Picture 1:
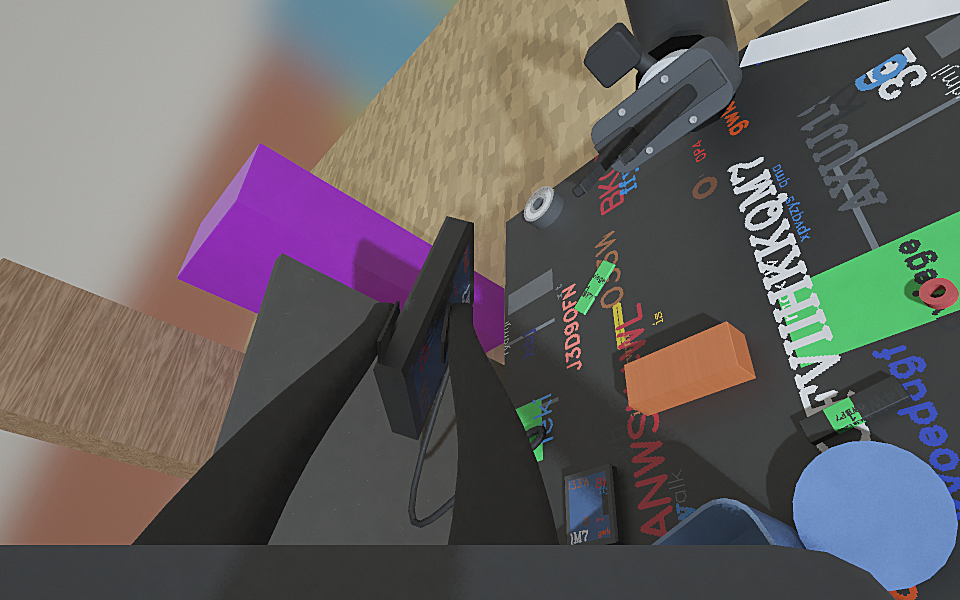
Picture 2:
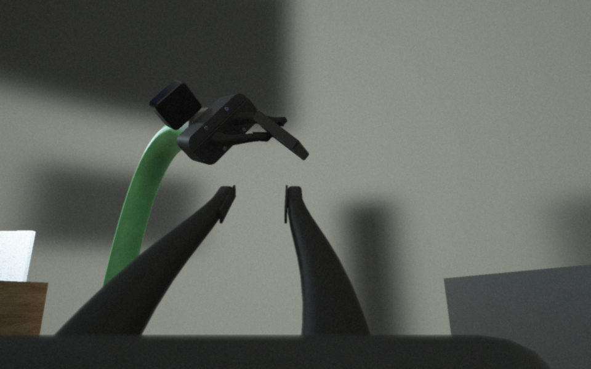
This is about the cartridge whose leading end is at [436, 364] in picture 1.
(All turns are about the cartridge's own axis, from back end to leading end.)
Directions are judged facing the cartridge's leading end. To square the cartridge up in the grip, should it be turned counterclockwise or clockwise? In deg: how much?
Clockwise, 18 degrees
